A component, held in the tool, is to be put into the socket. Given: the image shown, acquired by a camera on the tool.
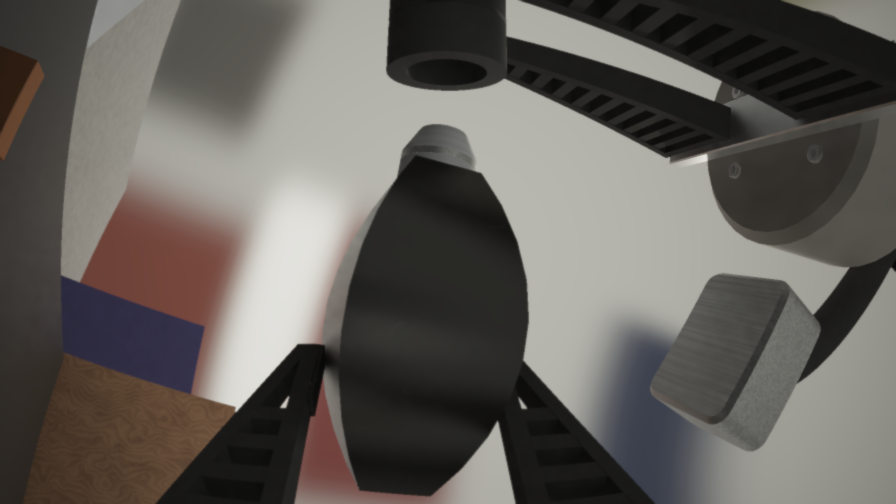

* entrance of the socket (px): (446, 73)
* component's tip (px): (443, 135)
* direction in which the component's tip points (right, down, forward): [0.15, -0.97, 0.20]
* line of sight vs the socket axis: 71°
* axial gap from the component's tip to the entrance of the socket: 13.1 mm
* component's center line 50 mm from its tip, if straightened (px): (440, 355)
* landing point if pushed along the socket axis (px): (444, 80)
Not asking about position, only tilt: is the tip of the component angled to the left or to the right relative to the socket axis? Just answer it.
right
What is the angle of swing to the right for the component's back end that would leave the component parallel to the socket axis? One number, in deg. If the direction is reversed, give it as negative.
+8
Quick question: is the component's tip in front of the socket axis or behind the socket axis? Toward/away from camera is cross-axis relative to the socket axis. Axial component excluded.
behind
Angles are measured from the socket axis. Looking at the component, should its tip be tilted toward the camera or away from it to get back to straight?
toward
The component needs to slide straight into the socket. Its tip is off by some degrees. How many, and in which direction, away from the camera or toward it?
13 degrees, away from the camera.
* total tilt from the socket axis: 15°
